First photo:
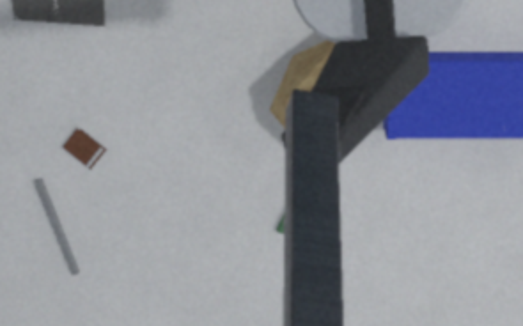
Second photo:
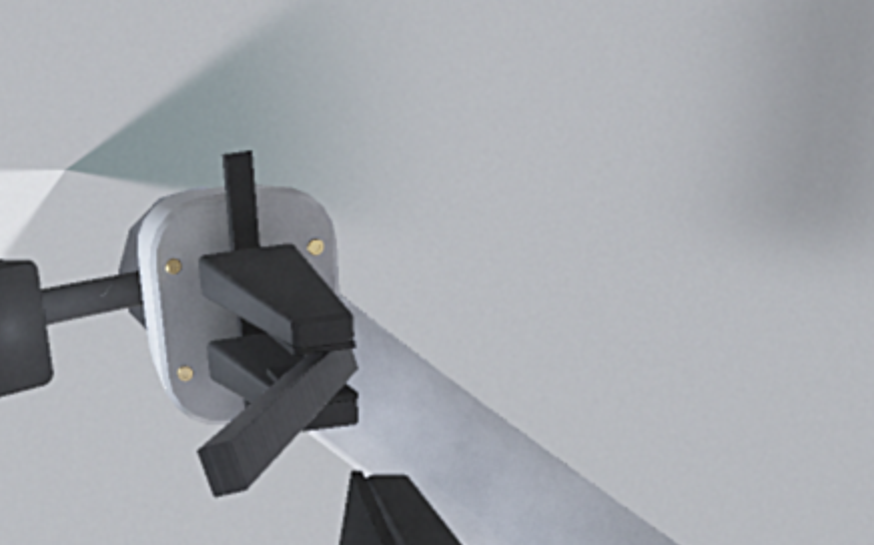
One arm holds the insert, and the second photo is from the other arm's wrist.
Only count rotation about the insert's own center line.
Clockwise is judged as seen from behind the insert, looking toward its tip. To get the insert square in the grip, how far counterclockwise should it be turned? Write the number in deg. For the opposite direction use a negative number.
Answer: +15

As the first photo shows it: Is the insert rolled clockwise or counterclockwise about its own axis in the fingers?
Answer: clockwise
